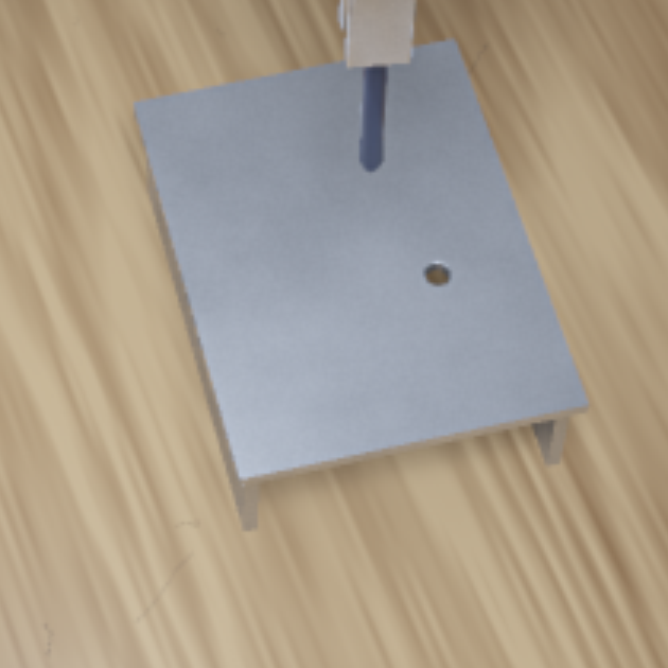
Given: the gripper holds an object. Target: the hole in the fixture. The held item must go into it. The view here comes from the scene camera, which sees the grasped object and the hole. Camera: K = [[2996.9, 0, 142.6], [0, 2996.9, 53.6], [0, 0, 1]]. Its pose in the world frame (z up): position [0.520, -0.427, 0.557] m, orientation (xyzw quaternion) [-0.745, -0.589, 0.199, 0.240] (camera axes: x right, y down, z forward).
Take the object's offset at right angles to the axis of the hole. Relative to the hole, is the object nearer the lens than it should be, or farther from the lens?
Nearer

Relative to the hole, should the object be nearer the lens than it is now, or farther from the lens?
Farther

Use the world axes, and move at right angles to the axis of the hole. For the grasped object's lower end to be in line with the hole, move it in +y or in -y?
+y

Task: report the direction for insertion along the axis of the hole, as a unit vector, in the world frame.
[0.00, 0.00, -1.00]

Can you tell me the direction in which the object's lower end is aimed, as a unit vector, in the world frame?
[-0.05, 0.04, -1.00]

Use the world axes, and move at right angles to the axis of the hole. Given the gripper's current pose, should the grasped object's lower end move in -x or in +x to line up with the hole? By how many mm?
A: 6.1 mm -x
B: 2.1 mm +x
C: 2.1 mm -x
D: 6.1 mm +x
B

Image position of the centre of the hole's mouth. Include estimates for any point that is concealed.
(437,273)

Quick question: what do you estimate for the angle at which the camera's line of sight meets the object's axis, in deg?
31

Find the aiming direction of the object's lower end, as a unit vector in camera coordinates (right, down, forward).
[0.04, 0.54, 0.84]

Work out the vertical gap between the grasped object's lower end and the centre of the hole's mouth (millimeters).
42.1

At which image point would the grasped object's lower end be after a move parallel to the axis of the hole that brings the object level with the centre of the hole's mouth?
(361,280)

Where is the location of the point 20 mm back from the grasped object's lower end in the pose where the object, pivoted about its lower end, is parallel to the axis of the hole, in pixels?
(375,106)

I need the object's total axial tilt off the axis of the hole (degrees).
4
